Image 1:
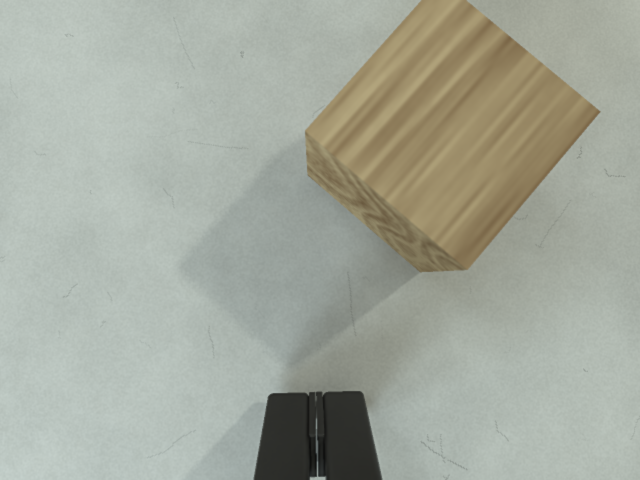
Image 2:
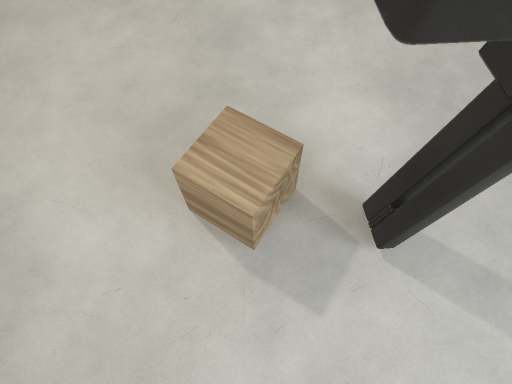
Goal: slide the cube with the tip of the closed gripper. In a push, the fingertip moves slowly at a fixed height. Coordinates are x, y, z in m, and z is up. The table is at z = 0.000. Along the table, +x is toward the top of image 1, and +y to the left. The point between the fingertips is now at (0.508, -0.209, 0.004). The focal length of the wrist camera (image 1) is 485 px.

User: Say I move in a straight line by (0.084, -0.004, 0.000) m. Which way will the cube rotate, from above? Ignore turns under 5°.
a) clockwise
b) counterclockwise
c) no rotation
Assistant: a

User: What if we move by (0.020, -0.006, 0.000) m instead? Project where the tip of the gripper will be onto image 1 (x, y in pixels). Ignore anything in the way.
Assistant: (336, 337)
